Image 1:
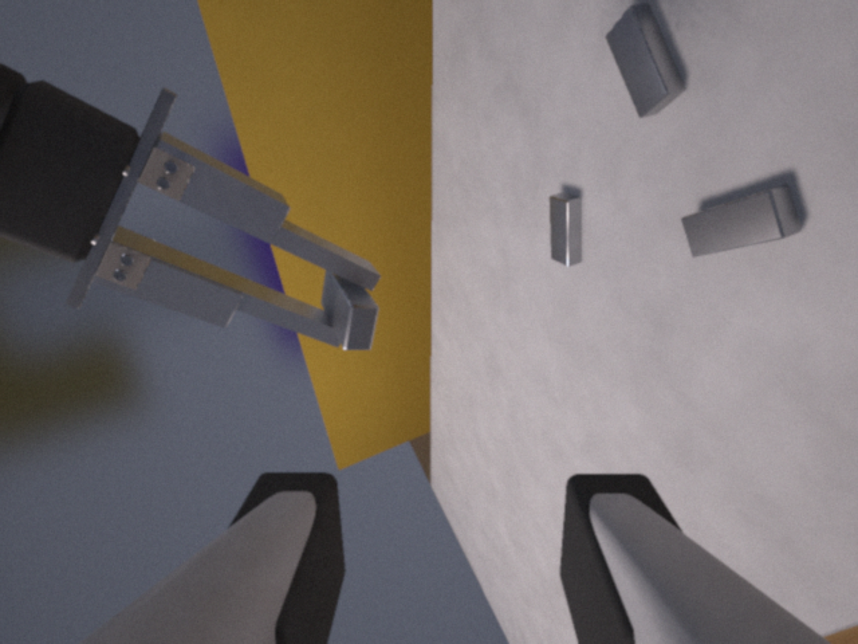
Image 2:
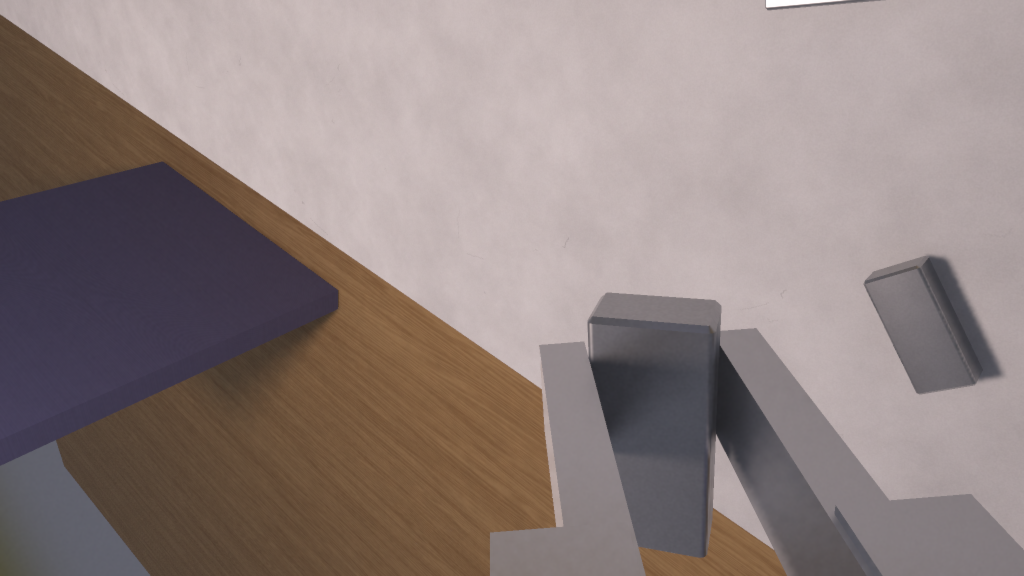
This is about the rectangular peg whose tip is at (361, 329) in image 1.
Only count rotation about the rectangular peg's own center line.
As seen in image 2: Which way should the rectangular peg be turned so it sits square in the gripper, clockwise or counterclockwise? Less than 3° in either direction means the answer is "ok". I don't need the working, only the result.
counterclockwise

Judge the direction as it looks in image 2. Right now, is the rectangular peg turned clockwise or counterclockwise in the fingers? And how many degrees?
clockwise, 21.2°

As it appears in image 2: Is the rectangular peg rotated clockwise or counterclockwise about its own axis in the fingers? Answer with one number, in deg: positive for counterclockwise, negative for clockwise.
-21.2
